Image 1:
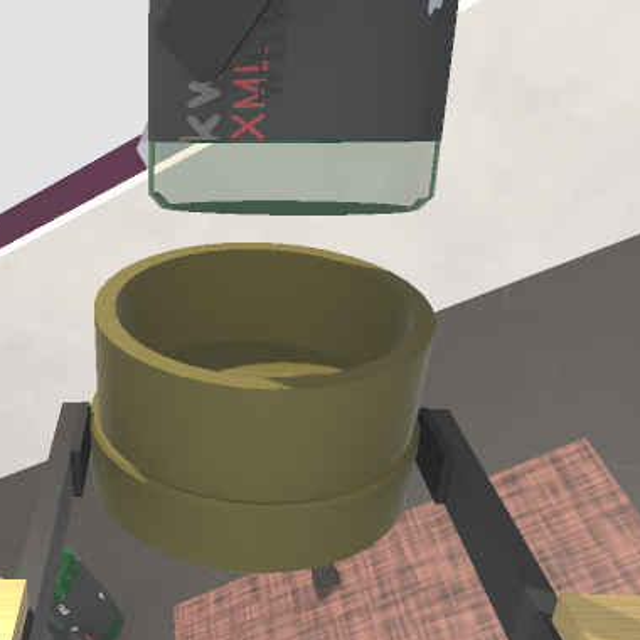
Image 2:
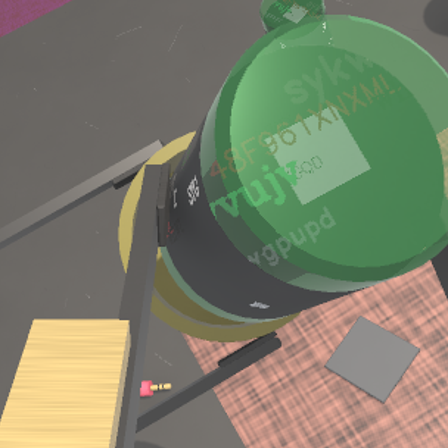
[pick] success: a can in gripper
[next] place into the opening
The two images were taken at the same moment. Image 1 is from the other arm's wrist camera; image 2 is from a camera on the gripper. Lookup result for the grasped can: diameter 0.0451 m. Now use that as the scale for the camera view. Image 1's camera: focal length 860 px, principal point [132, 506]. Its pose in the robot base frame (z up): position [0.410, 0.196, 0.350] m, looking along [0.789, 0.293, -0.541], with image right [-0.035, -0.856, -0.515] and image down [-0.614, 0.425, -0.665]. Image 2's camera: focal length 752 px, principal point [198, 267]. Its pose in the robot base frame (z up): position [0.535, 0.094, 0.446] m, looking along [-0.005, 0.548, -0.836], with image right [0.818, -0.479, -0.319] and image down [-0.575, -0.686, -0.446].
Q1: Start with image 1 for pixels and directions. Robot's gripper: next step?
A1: Swing the can's back end 2 degrees to the right and 15 degrees nearer to the camera, pivoting on its leading end. Move the can 2.6 mm to the left and 4.5 mm nearer to the camera. Then push it straight in.
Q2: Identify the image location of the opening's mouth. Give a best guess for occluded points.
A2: [261, 304]
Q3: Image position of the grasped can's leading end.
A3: [286, 207]
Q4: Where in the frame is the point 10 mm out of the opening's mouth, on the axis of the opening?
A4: [266, 247]
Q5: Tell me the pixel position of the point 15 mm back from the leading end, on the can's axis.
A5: [293, 105]
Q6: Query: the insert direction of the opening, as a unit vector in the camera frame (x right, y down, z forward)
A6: [0.01, 0.79, 0.61]
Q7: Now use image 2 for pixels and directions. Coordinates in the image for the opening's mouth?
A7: [226, 233]
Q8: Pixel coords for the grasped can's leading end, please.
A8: [247, 231]
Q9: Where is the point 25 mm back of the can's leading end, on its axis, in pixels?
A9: [279, 204]
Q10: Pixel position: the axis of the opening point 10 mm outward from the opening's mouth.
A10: [226, 230]
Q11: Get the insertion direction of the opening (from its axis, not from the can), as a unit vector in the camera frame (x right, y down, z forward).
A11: [0.03, 0.04, 1.00]
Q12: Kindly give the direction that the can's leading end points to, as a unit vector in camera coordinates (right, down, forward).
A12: [-0.20, 0.17, 0.96]
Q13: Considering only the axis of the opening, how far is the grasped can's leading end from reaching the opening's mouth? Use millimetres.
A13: 15.1 mm
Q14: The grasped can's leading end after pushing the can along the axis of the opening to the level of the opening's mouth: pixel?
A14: [245, 235]
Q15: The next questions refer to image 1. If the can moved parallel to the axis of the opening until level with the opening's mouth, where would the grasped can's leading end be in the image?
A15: [277, 294]
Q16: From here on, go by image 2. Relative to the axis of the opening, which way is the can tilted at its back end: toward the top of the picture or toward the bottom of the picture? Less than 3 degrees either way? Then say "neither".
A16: Up
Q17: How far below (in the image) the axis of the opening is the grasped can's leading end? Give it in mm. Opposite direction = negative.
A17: +0.6
